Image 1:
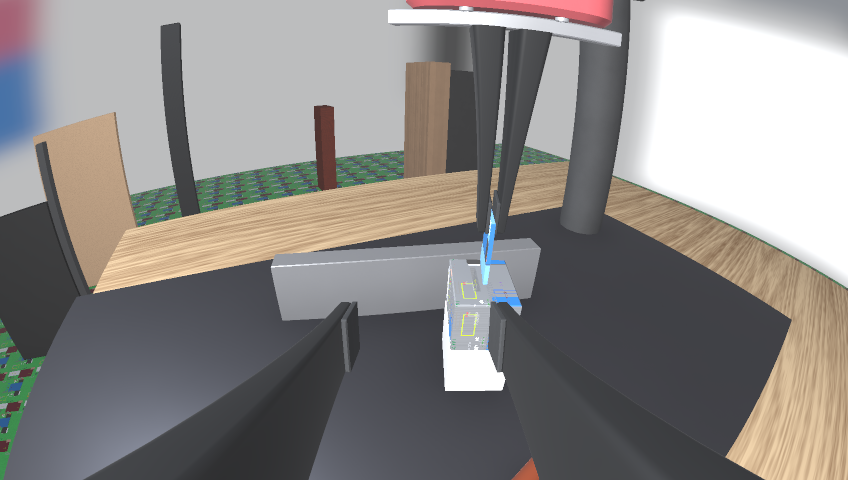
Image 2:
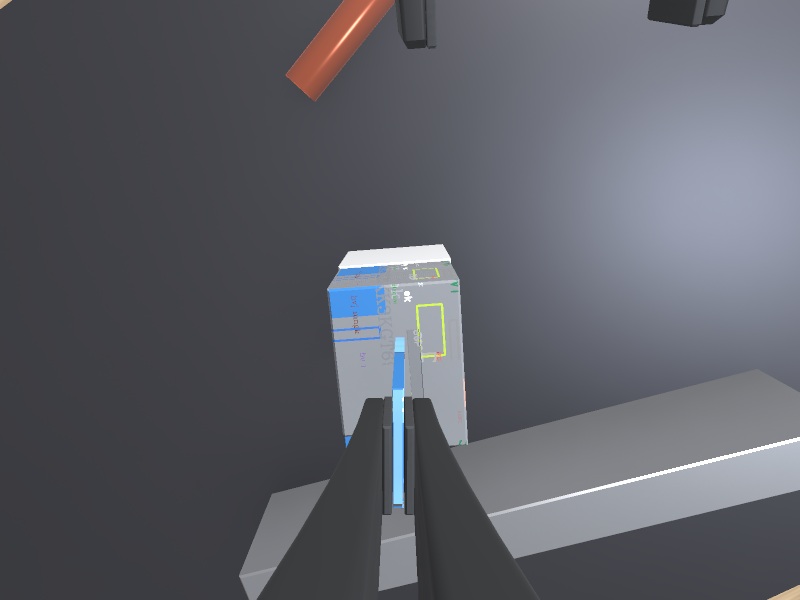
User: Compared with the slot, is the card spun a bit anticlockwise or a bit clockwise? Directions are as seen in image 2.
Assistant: clockwise
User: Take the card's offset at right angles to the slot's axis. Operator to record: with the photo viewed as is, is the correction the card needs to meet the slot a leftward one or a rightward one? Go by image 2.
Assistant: Rightward
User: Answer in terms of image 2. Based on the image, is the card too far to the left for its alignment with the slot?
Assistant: Yes
